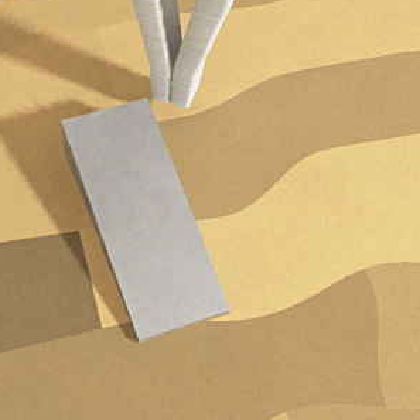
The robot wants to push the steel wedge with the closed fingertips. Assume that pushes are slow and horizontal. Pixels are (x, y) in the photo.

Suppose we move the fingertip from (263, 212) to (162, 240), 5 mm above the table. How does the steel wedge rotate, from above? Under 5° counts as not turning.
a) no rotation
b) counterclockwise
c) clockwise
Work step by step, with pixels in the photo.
In the photo, it goes mostly left.
The center of mass is at (132, 194).
The push's line passes below the center of mass.
Pushing left, below the center of mass, turns it clockwise.
Answer: c
